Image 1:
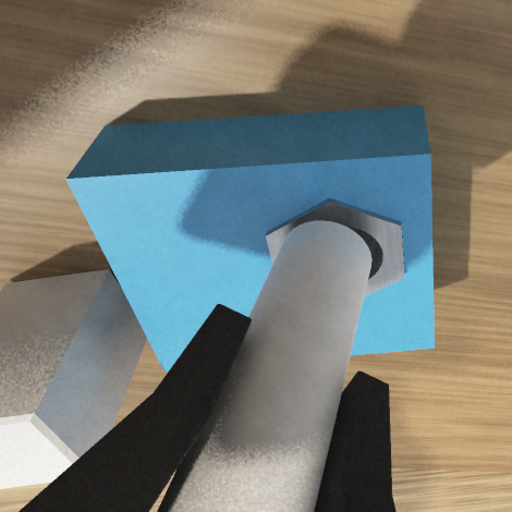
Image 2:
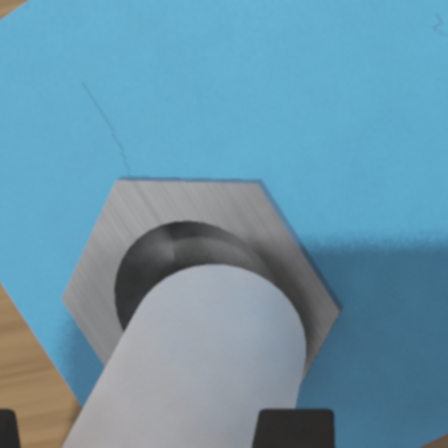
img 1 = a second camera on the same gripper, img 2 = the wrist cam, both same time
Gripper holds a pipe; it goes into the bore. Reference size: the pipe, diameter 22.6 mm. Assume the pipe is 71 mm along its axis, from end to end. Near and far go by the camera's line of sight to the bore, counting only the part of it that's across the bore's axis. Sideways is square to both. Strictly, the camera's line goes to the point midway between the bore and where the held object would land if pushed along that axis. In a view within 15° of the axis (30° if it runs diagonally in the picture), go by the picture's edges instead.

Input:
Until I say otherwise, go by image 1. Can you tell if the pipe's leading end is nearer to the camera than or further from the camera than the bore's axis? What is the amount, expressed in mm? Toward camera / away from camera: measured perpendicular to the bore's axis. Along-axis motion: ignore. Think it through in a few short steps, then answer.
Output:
Image 1: tip at [326, 257], bore at [338, 258]
Image 2: tip at [217, 347], bore at [196, 305]
Let g be the gap along the axis, d the offset away from image 1's camera, and s the offset to the right in image 1
s ≈ -2.9 mm
In image 1 it looks -0.2 mm out along the axis: 0.74 g + 0.67 d + 0.01 s = -0.2
In image 2 it looks 5.5 mm across the axis (right is positive): -0.89 d - 0.45 s = 5.5
Solving: g = 4.0 mm, d = -4.7 mm
Final answer: nearer, 4.7 mm
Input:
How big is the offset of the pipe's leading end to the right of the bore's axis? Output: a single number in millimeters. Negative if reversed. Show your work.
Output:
Tip at [326, 257], bore at [338, 258]
Gap along the axis ≈ 4.1 mm
Pushed straight in, it lands at [328, 244]
Its miss has a component of 11.2 px to the left
Scale that way ≈ 3.91 px/mm
Offset = 11.2 / 3.91 = 2.9 mm
Final answer: -2.9
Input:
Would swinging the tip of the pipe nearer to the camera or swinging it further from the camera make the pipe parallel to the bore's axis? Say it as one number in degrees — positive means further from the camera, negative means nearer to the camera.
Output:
-5
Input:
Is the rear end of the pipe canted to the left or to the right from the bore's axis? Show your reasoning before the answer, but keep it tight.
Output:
Tip at [326, 257]
50 mm back along its center line: [255, 462]
If it were straight, that would be at [307, 480]
The difference has a component of 52.4 px to the left
At about 6.06 px/mm, that's 52.4 / 6.06 = 8.6 mm
Its rear end leans asin(8.6 / 50) = 10° that way, so its tip points to the right
Final answer: left
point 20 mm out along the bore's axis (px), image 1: [333, 324]
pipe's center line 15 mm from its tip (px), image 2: [191, 416]
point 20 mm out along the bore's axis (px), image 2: [125, 386]
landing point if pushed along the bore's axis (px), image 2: [229, 331]
